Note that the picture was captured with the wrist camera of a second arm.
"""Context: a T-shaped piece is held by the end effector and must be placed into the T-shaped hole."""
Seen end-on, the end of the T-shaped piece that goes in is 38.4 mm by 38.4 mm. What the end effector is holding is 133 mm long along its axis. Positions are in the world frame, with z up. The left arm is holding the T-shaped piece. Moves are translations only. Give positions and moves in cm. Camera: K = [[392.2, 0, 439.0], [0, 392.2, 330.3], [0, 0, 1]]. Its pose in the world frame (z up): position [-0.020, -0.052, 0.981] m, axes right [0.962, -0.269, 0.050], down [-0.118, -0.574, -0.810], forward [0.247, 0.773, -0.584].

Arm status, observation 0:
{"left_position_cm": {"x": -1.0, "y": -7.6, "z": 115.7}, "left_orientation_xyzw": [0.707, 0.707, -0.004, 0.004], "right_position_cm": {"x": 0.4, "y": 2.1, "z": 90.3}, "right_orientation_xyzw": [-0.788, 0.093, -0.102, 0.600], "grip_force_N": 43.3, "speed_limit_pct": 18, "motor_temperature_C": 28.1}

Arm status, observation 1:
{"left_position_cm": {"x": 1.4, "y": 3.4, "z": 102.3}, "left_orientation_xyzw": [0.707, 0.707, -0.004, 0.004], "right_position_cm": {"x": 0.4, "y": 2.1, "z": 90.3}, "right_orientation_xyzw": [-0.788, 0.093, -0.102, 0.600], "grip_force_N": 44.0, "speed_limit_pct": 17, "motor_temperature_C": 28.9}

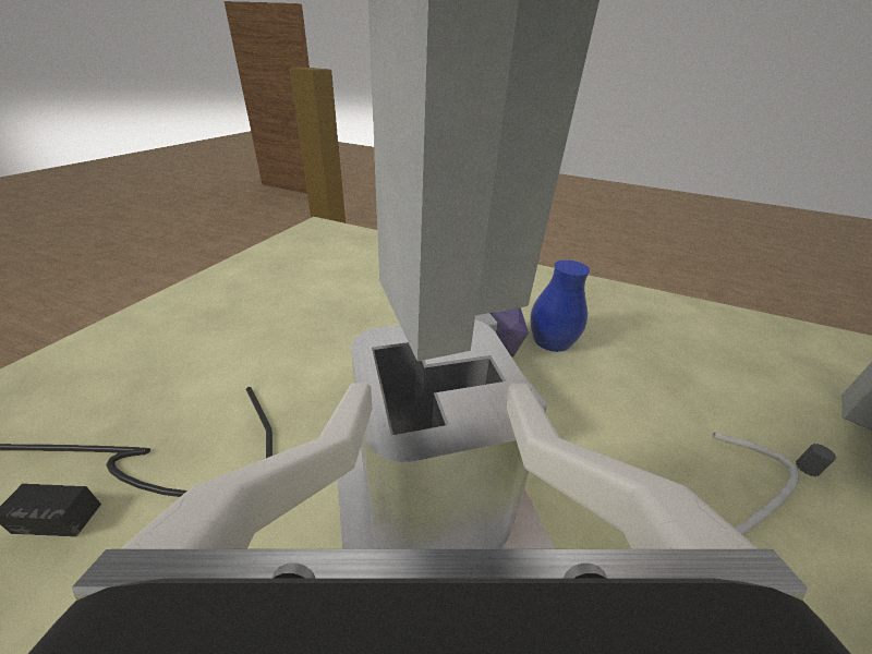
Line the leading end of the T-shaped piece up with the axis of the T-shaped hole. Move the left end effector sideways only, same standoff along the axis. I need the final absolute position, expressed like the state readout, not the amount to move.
{"x": 1.1, "y": 3.9, "z": 102.3}
